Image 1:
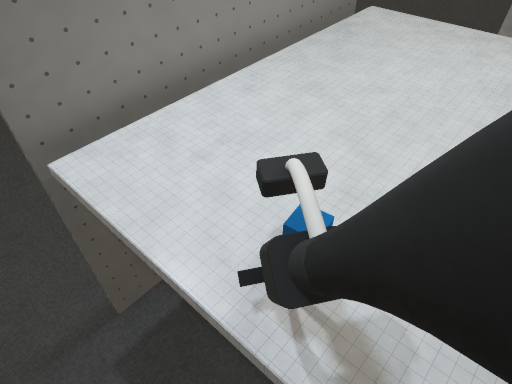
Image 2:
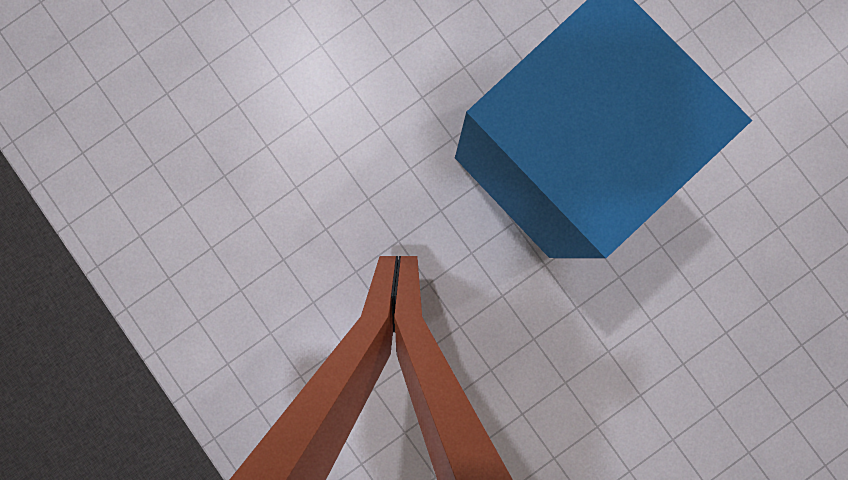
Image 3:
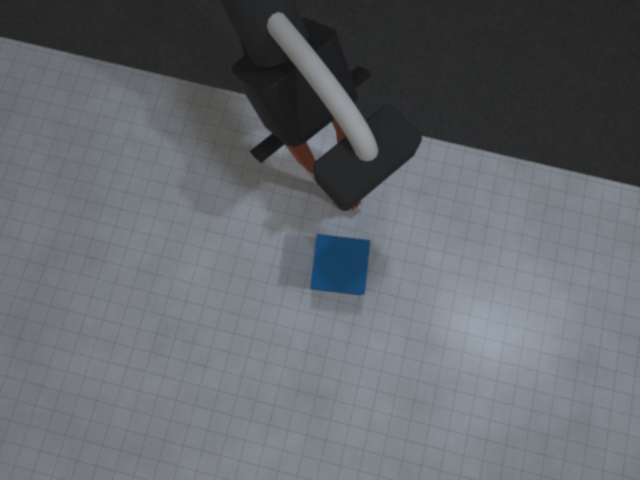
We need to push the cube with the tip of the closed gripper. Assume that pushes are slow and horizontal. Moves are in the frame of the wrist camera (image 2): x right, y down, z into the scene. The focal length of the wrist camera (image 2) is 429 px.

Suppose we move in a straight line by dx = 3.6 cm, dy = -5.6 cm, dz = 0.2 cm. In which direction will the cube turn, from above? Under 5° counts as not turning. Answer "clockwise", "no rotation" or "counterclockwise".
clockwise

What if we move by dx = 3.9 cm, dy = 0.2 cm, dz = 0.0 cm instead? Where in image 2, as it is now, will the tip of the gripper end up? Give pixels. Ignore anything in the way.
(516, 280)

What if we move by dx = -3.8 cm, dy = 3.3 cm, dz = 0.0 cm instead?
(283, 374)
